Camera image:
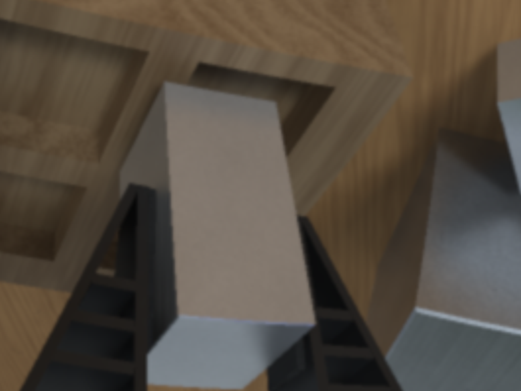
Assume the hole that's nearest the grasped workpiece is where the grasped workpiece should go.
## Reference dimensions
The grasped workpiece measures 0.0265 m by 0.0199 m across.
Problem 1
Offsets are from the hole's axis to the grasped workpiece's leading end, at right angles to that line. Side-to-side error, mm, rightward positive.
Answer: -7 mm

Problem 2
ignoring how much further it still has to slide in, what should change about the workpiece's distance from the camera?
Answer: make it farther
